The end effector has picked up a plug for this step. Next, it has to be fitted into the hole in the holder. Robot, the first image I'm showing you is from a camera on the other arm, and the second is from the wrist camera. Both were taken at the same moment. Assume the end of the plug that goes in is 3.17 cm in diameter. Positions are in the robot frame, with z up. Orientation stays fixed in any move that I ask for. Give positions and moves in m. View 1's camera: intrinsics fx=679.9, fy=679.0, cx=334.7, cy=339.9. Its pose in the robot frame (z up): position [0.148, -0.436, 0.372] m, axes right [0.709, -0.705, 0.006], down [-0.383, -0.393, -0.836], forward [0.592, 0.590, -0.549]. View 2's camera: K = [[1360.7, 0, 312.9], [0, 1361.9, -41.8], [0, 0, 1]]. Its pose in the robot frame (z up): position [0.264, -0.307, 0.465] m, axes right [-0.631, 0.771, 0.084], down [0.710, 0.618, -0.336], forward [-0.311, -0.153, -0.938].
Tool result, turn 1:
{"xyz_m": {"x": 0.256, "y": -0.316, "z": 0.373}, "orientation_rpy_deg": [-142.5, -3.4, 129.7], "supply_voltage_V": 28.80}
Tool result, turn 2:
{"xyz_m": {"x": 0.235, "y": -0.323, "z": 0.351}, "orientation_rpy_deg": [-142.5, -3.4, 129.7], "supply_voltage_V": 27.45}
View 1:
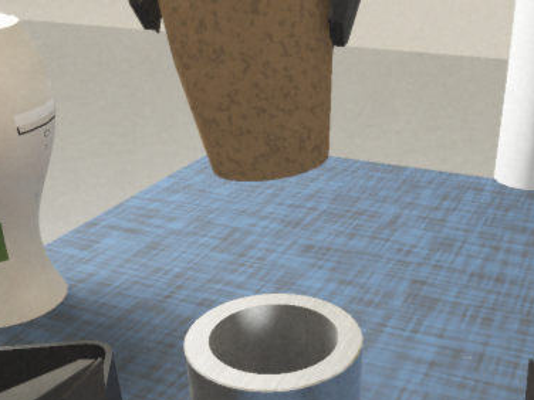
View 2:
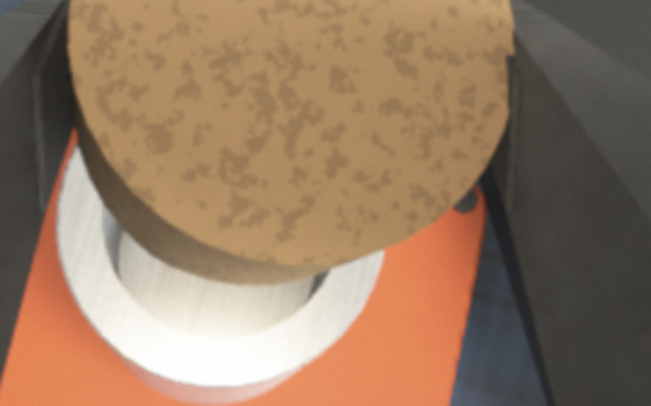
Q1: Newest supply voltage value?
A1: 27.45 V
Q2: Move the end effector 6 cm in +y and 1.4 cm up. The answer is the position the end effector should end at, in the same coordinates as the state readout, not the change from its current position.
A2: {"x": 0.235, "y": -0.263, "z": 0.365}
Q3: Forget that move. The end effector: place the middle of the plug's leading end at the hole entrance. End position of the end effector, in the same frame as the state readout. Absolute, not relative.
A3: {"x": 0.234, "y": -0.323, "z": 0.306}
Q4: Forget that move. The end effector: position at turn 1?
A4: {"x": 0.256, "y": -0.316, "z": 0.373}
